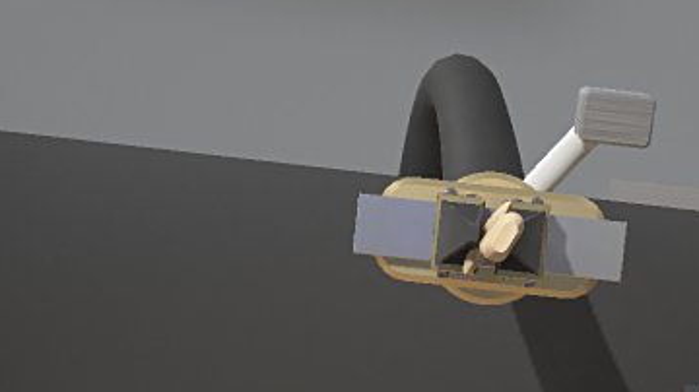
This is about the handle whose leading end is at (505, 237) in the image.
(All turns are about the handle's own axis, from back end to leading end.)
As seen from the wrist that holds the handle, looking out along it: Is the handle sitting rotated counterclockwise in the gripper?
yes
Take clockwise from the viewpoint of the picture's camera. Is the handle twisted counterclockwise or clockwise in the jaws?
clockwise
